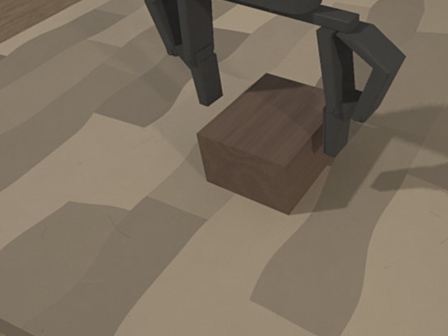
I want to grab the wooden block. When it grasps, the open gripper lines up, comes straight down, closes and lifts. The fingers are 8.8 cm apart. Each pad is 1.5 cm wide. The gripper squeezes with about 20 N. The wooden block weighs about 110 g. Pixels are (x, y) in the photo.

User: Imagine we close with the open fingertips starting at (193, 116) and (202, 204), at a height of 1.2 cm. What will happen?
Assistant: It slips out as the fingers close.
